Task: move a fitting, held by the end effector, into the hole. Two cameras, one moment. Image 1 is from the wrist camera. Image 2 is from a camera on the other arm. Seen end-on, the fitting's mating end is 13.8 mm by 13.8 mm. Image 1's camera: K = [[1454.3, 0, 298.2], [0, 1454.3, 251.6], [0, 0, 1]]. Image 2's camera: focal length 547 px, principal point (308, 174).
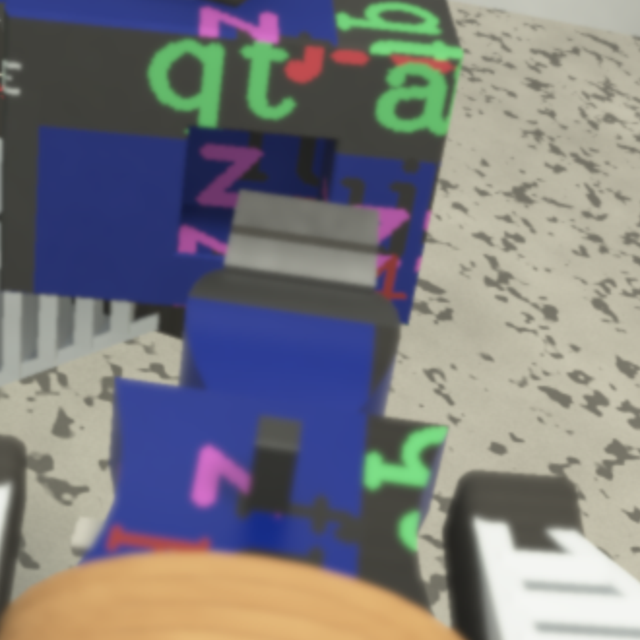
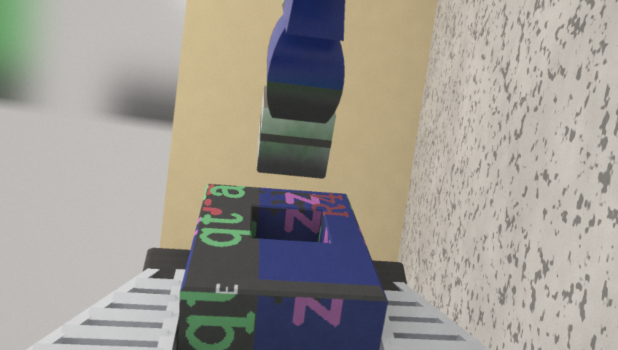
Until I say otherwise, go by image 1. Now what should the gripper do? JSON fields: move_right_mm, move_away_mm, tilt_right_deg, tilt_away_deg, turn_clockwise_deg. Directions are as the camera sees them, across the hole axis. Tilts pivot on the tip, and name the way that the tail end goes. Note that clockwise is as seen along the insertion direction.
{"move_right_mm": -4.6, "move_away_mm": 0.2, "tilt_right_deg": 6, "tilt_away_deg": 0, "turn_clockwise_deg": 0}
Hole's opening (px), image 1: (255, 198)
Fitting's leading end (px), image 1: (301, 254)
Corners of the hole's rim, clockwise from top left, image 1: (188, 127), (337, 141), (317, 265), (176, 253)
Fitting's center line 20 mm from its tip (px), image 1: (284, 377)
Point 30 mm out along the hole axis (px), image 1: (257, 367)
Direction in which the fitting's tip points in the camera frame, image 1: [0.08, -0.55, 0.83]
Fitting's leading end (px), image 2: (289, 161)
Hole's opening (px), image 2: (289, 222)
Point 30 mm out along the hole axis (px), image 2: (304, 80)
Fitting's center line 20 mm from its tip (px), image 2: (302, 68)
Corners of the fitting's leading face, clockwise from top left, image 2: (258, 146), (317, 152), (323, 178), (258, 172)
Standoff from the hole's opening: 11.9 mm
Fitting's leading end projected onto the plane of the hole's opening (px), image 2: (284, 213)
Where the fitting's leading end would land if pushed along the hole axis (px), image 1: (297, 195)
